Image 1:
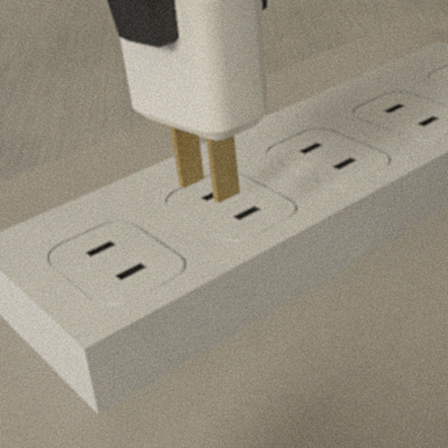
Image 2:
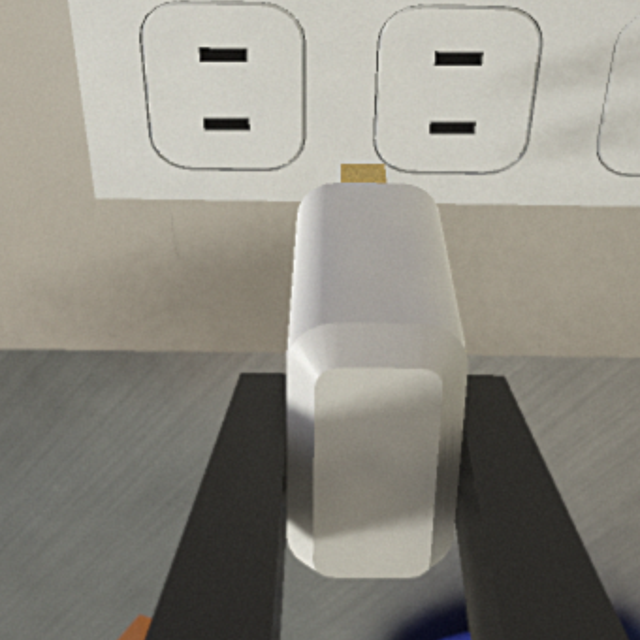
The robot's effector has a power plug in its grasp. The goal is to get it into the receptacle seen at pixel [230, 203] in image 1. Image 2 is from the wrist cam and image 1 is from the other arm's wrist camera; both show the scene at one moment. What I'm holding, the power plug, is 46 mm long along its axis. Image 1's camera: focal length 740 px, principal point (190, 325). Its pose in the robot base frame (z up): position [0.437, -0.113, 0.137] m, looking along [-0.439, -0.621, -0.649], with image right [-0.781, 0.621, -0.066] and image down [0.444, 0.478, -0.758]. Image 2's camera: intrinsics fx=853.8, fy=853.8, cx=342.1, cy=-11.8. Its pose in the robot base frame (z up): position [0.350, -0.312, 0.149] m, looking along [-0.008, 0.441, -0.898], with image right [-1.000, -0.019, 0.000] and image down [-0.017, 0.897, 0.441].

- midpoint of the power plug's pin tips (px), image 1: (209, 190)
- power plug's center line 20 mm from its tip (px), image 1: (198, 104)
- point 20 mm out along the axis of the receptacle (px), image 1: (227, 131)
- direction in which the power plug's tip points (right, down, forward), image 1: [0.13, 0.81, 0.57]
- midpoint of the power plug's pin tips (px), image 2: (361, 205)
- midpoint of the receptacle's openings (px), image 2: (455, 94)
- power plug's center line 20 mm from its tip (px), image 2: (366, 297)
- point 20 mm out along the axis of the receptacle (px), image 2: (473, 176)
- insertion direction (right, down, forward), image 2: [0.00, -0.44, 0.90]
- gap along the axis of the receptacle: 14.0 mm
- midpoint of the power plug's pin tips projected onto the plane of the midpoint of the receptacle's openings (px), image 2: (359, 146)
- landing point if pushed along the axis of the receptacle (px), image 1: (212, 242)
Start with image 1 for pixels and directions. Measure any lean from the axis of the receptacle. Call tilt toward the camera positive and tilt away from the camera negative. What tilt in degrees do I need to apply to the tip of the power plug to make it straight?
-5°
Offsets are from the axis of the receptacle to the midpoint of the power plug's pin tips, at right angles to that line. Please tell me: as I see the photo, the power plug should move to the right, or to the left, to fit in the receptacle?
To the right
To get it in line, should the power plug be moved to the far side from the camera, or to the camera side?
To the far side from the camera, 17.1 mm.
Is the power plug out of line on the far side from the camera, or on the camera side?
On the camera side, 17.1 mm.
